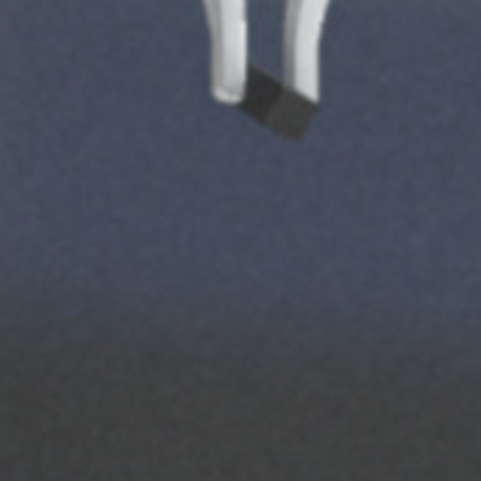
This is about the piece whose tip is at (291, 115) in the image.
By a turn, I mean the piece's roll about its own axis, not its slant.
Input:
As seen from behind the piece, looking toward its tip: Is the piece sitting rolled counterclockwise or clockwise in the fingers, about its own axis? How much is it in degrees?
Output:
counterclockwise, 18.5°
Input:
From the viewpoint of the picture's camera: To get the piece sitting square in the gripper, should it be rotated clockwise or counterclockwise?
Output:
counterclockwise
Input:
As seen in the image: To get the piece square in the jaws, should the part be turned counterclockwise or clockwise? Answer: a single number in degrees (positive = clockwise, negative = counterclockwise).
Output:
-18.5
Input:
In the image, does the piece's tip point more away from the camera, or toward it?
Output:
toward
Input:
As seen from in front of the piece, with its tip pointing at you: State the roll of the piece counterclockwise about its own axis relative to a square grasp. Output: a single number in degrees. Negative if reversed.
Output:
-18.5
